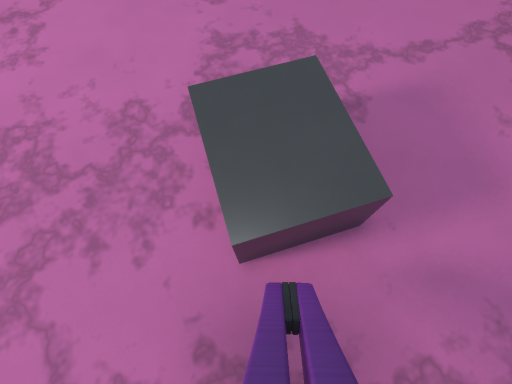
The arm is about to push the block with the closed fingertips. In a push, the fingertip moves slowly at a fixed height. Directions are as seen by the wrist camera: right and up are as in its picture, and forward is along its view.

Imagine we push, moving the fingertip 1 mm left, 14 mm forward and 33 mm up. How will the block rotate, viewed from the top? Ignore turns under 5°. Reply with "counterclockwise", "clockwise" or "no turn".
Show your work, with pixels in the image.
The push goes from (288, 288) to (281, 197).
In the image, it goes mostly up.
The center of mass is at (277, 159). Projected to the push's height, it's at (279, 146).
The push's line passes through the center of mass.
Pushing up, through the center of mass, slides it with almost no turn.
Answer: no turn

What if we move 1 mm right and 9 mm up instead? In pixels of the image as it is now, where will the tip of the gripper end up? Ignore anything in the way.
(291, 265)

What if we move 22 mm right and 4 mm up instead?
(349, 278)
